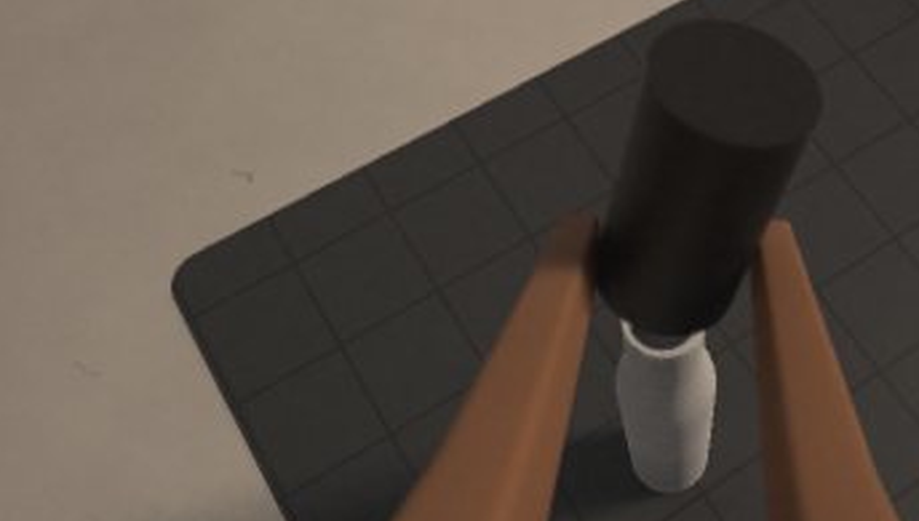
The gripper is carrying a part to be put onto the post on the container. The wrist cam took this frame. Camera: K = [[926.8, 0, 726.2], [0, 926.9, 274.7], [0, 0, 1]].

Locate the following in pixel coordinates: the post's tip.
(662, 317)
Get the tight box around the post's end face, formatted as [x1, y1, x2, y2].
[620, 278, 705, 357]
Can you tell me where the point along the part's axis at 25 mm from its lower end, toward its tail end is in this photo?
(724, 111)
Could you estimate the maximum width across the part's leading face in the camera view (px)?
143 px
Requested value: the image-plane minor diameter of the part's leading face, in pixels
112 px
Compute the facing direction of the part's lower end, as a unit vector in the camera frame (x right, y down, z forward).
[-0.26, 0.59, 0.77]
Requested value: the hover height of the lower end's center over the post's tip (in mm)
24 mm
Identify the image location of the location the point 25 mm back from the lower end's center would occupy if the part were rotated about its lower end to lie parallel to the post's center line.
(659, 161)
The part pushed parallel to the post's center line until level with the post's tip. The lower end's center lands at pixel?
(667, 350)
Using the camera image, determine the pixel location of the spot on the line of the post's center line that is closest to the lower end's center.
(658, 239)
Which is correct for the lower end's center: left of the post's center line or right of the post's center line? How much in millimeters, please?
0 mm
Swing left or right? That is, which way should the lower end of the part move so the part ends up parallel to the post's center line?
Right
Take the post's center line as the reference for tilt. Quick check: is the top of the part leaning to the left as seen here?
No.
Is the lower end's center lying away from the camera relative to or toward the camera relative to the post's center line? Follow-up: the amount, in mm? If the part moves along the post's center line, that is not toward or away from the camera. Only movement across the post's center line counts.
Toward, 5 mm
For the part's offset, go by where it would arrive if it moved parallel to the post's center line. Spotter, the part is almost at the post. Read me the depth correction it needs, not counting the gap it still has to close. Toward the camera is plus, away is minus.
-5 mm
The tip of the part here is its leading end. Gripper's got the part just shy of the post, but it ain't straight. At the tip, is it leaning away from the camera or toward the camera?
Toward
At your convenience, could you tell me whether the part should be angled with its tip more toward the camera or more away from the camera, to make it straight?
Away
